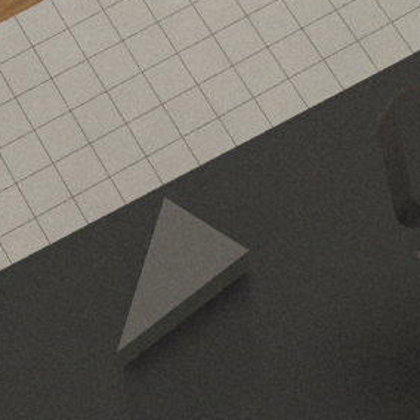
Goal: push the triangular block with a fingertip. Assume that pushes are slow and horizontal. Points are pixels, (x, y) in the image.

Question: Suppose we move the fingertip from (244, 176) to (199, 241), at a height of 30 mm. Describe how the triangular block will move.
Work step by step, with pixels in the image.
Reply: In the image, it goes mostly down.
The center of mass is at (178, 274). Projected to the push's height, it's at (177, 268).
The push's line passes through the center of mass.
Pushing down, through the center of mass, slides it with almost no turn.
Answer: It slides along with almost no turn.
